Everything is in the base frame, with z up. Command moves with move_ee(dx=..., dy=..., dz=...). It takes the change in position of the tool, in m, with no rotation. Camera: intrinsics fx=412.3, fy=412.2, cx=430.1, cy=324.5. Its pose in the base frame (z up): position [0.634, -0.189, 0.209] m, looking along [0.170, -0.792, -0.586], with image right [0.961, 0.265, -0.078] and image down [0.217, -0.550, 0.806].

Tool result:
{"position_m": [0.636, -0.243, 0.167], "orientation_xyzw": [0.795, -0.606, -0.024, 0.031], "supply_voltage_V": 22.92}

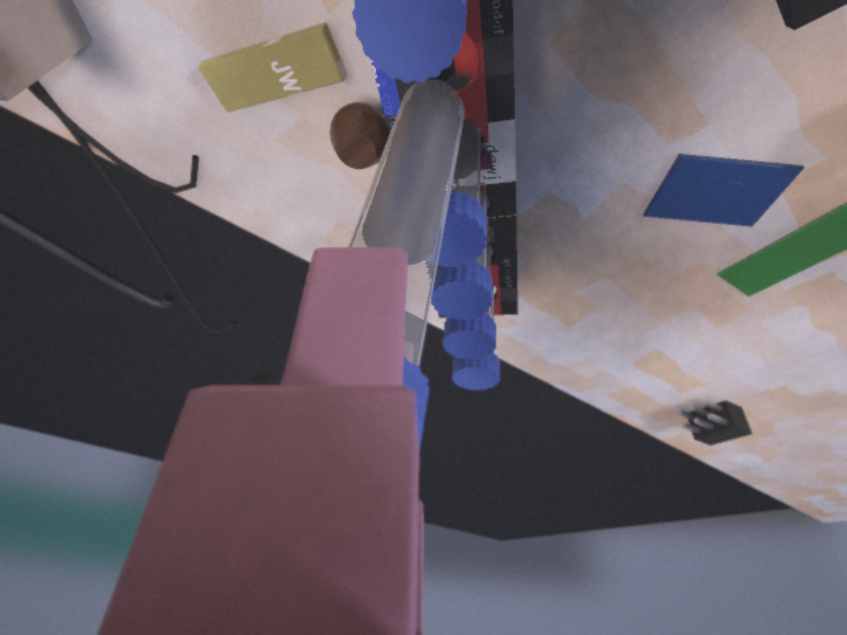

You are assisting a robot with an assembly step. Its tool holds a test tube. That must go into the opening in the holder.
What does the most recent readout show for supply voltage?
22.92 V
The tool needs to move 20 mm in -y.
move_ee(dx=0.000, dy=-0.020, dz=0.000)
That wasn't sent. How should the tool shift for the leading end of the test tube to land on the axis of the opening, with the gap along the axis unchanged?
move_ee(dx=0.002, dy=0.000, dz=0.000)
